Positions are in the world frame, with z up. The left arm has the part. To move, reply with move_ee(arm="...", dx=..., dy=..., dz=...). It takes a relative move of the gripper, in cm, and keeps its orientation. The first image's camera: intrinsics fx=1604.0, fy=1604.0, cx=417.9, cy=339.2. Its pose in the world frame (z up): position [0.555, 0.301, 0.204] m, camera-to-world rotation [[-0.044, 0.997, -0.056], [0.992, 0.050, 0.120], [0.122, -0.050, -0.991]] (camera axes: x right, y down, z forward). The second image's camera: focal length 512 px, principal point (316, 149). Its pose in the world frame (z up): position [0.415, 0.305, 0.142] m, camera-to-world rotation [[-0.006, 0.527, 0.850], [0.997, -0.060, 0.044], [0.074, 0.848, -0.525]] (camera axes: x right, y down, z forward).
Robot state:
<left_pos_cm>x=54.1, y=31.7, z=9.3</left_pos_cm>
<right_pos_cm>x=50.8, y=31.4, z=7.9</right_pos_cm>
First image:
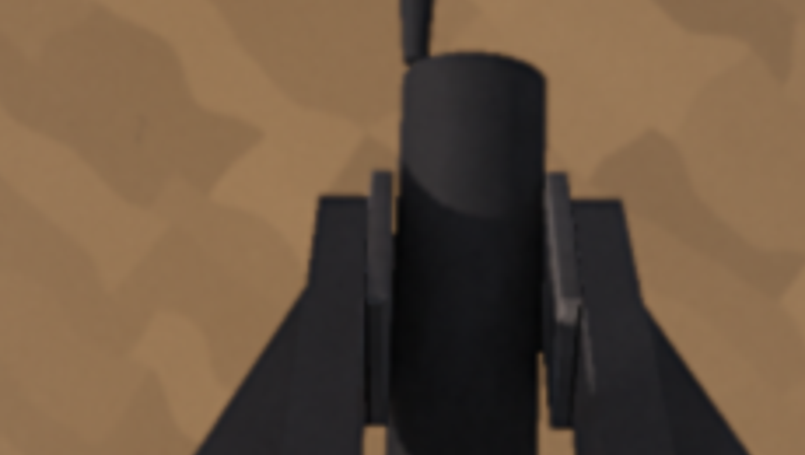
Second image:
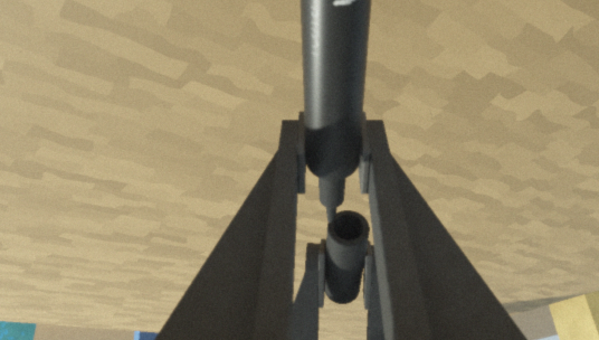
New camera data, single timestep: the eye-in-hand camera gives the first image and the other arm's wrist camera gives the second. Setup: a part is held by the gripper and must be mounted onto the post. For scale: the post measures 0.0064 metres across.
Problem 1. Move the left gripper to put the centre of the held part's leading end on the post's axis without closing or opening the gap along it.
move_ee(arm="left", dx=0.0, dy=-0.4, dz=-0.1)
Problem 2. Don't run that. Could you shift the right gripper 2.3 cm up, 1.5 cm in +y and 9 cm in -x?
move_ee(arm="right", dx=-9.0, dy=1.5, dz=2.3)
